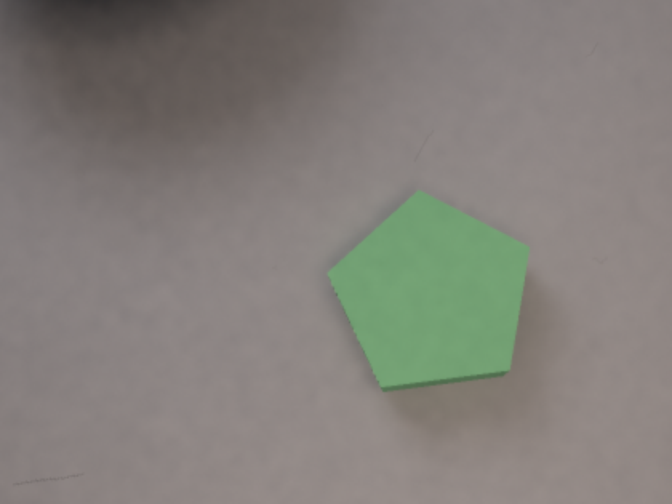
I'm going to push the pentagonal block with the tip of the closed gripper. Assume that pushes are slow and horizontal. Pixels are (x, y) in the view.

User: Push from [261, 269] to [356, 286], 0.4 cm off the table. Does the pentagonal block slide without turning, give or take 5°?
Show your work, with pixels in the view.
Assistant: In the view, it goes mostly right.
The center of mass is at [432, 297].
The push's line passes through the center of mass.
Pushing right, through the center of mass, slides it with almost no turn.
Answer: Yes
